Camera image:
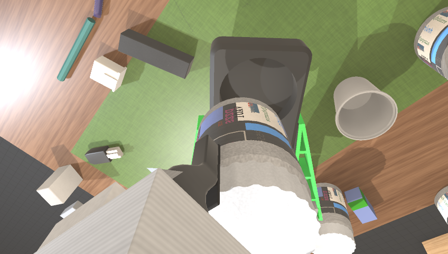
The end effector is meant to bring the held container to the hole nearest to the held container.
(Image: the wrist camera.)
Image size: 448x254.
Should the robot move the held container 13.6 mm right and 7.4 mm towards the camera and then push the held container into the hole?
No. Tilt the held container's rear end 7° away from the camera, pivoting on its leading end. Then make that move, and slide it straight in.
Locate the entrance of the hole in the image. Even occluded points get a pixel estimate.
x=258, y=95
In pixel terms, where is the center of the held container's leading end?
x=240, y=135
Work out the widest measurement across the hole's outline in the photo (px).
79 px
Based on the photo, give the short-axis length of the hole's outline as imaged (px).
69 px
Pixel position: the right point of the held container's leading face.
x=278, y=129
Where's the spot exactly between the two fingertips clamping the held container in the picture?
x=249, y=189
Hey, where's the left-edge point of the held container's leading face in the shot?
x=202, y=142
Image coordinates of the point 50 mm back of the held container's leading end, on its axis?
x=248, y=200
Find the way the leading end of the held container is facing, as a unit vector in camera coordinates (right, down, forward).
[-0.01, -0.46, 0.89]
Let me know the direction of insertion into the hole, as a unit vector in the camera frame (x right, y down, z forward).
[-0.02, -0.56, 0.83]
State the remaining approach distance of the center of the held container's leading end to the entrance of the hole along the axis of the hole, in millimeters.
27.3 mm
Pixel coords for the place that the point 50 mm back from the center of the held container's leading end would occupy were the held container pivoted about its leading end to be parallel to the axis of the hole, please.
x=247, y=211
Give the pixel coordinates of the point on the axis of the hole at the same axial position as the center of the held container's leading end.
x=264, y=120
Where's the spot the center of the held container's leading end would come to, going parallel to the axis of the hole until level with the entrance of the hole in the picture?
x=237, y=110
